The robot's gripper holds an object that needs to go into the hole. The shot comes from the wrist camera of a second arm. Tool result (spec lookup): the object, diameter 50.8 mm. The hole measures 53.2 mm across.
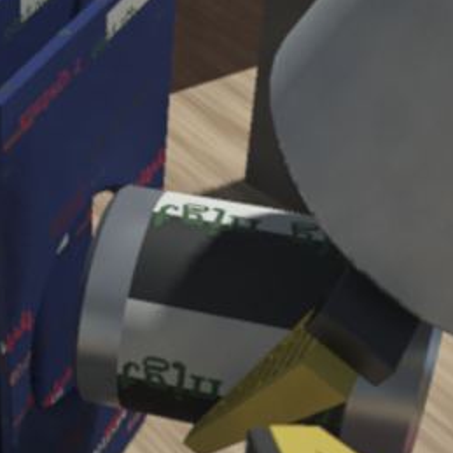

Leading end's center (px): (101, 292)
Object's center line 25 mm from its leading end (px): (207, 313)
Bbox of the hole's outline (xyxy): [33, 193, 133, 409]
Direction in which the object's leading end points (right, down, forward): [-0.93, -0.21, 0.29]
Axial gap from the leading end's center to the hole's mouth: 3.8 mm
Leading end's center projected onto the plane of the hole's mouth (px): (86, 288)
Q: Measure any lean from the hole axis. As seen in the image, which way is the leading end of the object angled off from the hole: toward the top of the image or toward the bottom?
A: bottom
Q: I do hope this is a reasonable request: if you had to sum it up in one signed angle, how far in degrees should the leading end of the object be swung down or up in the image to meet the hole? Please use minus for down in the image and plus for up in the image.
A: +6°
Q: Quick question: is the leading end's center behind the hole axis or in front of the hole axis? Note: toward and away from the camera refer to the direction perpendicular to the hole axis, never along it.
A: In front
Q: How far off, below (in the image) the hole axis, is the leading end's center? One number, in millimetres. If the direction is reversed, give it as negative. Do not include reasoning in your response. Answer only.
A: -3.4
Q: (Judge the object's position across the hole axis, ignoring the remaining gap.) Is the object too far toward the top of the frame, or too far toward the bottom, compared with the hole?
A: Too far toward the top
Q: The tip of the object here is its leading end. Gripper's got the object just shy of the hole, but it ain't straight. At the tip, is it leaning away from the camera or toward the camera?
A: Toward
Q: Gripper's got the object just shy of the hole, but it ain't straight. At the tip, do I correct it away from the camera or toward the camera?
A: Away
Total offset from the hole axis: 4.3 mm
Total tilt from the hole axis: 9°
